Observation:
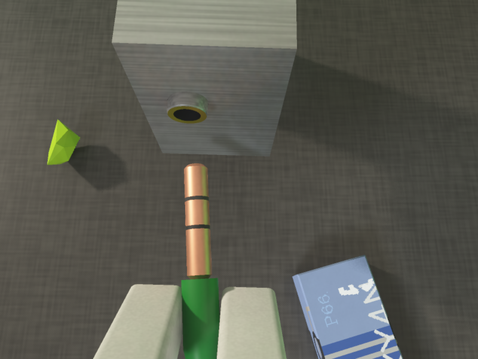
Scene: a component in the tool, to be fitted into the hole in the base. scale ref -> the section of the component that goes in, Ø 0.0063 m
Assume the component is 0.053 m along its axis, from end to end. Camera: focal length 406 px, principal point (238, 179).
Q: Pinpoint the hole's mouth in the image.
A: (187, 115)
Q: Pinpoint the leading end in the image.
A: (195, 165)
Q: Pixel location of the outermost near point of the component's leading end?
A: (195, 163)
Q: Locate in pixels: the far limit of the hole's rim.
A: (186, 120)
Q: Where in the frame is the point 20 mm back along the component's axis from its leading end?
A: (198, 239)
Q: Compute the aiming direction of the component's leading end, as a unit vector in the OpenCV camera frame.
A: [-0.06, -0.97, 0.23]
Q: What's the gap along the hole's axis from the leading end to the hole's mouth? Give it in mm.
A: 8 mm
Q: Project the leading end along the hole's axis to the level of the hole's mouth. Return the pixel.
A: (197, 139)
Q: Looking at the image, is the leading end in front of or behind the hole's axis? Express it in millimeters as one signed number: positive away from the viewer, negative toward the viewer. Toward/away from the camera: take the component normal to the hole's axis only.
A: +15
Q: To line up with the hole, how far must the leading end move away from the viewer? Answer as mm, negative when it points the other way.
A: -15
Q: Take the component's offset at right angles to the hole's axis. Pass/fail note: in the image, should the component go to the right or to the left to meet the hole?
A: To the left
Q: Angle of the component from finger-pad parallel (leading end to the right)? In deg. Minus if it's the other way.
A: -5
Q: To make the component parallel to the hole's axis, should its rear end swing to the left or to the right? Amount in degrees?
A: 5° left
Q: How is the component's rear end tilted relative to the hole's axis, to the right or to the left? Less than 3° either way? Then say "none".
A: right
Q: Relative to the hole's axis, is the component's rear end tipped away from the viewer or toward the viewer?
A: away
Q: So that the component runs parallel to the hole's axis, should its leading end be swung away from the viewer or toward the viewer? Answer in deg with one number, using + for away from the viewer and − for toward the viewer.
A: +3
